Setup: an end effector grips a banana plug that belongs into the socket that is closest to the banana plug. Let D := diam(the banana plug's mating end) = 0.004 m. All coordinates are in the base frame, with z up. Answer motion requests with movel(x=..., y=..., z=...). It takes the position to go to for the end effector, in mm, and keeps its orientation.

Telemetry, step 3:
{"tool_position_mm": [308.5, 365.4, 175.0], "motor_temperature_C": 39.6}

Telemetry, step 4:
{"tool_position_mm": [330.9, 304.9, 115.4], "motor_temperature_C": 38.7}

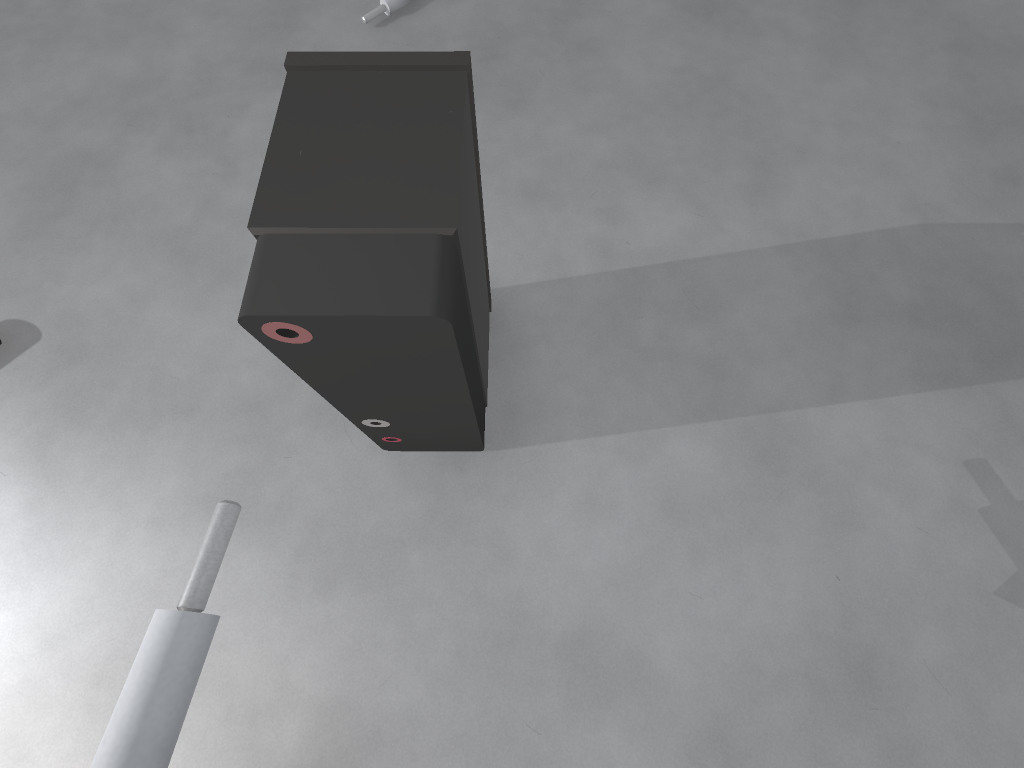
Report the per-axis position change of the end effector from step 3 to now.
[22.4, -60.5, -59.6]

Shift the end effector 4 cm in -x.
movel(x=290.9, y=304.9, z=115.4)
